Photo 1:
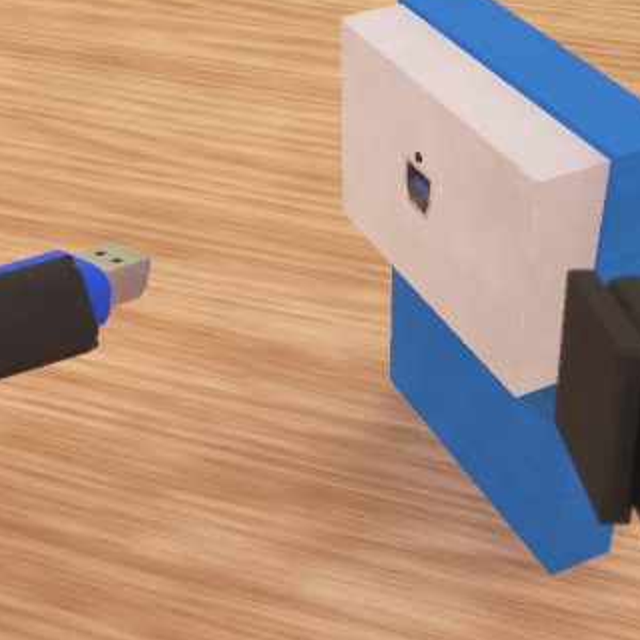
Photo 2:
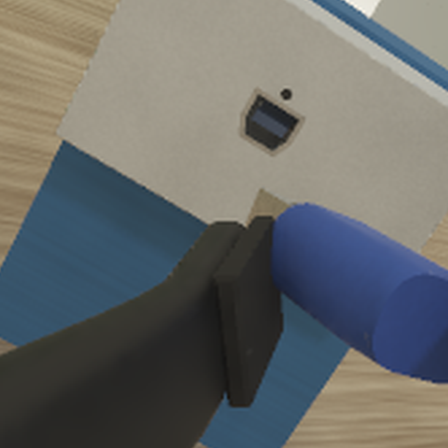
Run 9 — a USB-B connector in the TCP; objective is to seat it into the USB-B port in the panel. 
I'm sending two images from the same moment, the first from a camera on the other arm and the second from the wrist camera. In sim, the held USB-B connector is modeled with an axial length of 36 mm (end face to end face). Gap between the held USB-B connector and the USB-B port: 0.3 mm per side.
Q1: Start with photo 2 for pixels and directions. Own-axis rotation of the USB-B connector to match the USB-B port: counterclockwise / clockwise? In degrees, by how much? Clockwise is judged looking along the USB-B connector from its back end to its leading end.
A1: clockwise, 4 degrees
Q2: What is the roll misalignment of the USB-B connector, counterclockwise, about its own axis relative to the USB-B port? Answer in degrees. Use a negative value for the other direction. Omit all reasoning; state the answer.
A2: 4
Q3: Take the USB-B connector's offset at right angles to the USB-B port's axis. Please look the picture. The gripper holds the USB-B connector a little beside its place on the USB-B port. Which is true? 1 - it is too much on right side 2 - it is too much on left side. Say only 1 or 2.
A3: 1
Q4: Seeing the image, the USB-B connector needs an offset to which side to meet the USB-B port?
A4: The left
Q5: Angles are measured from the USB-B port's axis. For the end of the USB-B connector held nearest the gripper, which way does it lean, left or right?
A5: right
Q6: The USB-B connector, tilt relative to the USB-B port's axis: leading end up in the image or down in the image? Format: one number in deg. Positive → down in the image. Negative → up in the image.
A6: 0
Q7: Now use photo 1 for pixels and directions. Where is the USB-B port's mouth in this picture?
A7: (418, 189)
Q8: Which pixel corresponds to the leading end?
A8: (130, 270)
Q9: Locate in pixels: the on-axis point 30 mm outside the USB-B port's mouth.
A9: (271, 230)
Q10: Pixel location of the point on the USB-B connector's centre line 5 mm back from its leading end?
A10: (109, 277)
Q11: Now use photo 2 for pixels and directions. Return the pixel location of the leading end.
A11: (276, 225)
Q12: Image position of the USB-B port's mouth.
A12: (268, 124)
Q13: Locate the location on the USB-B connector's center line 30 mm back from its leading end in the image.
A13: (402, 308)
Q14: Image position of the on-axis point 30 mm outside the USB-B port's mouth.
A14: (230, 167)
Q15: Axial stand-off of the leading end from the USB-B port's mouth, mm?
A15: 59 mm
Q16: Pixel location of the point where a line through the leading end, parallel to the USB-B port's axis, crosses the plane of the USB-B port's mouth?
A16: (336, 122)
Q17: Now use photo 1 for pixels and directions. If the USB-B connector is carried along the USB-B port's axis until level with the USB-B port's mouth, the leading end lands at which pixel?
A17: (447, 180)
